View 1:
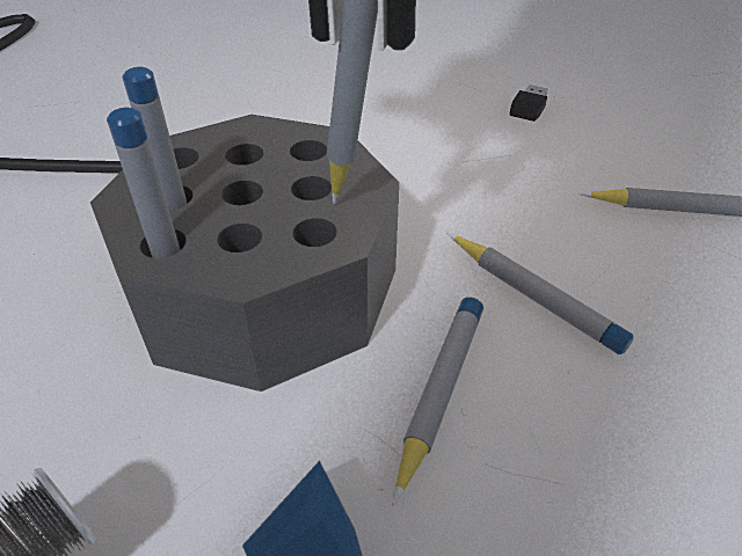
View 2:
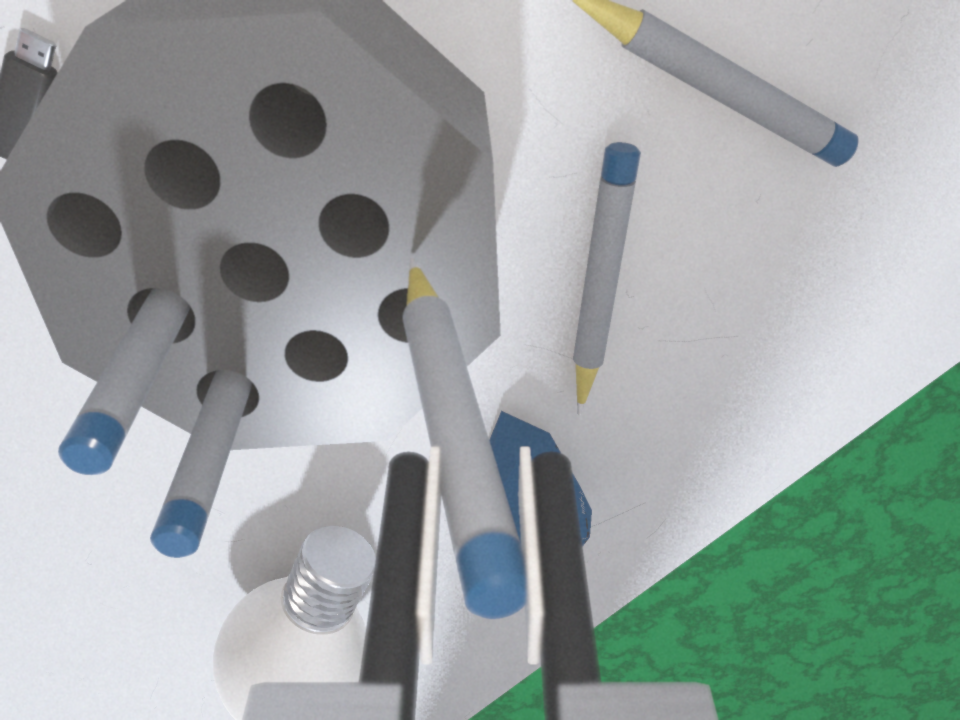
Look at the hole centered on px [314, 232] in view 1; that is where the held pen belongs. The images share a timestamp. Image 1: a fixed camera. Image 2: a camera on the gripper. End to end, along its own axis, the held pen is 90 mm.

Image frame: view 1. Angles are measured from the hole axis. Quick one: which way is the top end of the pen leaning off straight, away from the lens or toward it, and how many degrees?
Toward the lens, 7°
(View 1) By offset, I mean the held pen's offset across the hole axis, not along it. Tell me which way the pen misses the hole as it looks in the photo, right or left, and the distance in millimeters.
Right, 7.6 millimeters
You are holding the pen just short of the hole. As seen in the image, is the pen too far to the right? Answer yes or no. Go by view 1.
Yes
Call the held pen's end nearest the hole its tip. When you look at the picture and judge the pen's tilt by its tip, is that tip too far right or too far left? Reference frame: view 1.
The tip is too far left.
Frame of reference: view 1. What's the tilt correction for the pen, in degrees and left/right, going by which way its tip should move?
7° right
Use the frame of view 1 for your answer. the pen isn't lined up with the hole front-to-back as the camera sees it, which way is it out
back, away from the camera
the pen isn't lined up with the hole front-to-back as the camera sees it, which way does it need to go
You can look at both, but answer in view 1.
forward, toward the camera
